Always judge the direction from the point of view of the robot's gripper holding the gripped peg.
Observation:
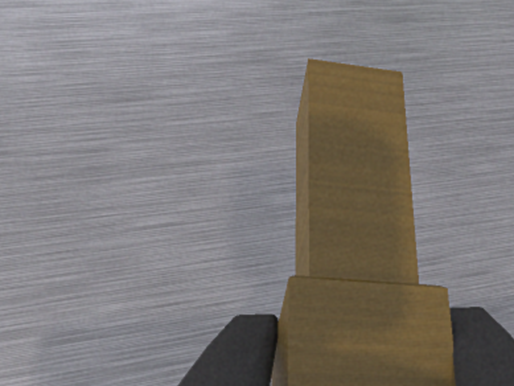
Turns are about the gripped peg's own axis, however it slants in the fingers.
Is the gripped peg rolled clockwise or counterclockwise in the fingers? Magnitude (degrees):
clockwise, 12°
